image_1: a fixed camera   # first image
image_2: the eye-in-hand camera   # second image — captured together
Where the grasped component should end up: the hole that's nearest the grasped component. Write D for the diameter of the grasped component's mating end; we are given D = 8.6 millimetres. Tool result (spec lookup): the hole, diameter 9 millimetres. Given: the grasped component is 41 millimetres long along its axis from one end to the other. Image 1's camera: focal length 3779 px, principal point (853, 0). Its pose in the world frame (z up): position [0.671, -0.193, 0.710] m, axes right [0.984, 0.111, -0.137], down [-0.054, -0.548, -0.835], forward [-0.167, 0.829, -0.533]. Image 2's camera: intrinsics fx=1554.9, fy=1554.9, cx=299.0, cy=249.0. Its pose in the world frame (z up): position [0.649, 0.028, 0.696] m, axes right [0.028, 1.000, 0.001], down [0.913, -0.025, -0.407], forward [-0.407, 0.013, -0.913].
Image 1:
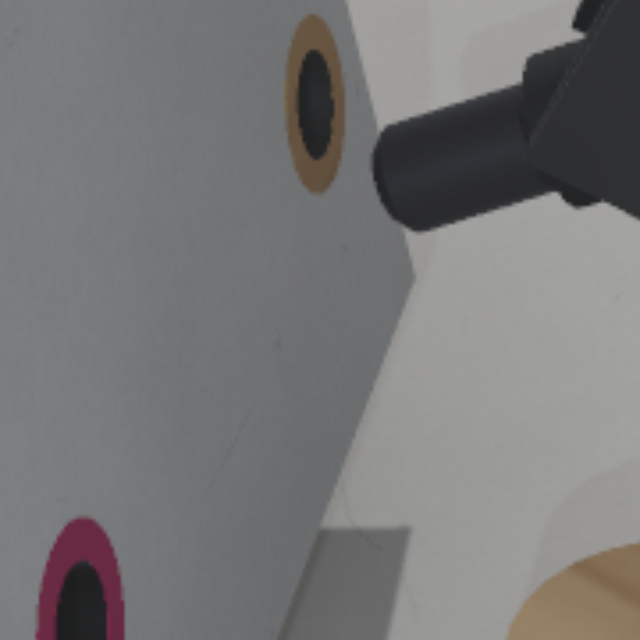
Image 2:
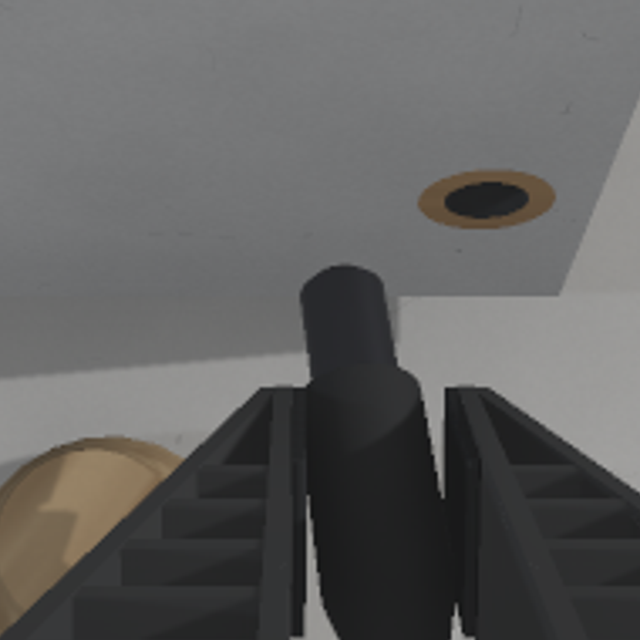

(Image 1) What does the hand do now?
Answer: Swing the grasped component's back end 14.8° down in the image and 2.5° farther from the camera, pivoting on its tip. Move the grasped component 6 mm up in the image and 15 mm farther from the camera. Then slide it straight in.
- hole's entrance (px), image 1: (315, 104)
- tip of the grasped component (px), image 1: (389, 184)
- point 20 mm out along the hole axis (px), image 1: (554, 96)
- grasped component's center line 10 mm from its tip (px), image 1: (508, 146)
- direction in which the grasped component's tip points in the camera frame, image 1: [-0.93, 0.29, 0.22]
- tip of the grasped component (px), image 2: (340, 282)
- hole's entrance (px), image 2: (486, 200)
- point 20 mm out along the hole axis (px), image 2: (496, 378)
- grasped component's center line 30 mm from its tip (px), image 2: (382, 549)
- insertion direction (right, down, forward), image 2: [0.00, -0.91, 0.41]
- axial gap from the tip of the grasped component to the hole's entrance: 11 mm
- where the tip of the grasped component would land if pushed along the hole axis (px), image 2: (339, 187)
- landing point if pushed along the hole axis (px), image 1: (254, 188)
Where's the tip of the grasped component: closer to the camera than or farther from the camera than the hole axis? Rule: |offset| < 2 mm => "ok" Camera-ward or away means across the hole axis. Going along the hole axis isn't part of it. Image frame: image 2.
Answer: closer
